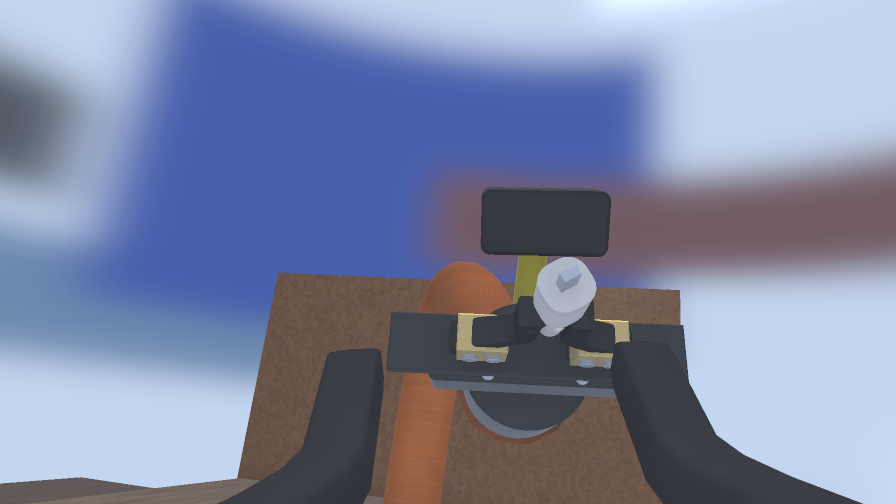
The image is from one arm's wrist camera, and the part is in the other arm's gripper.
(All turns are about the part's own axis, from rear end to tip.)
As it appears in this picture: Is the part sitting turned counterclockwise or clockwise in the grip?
counterclockwise

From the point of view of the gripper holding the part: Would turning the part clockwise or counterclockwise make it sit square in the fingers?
counterclockwise
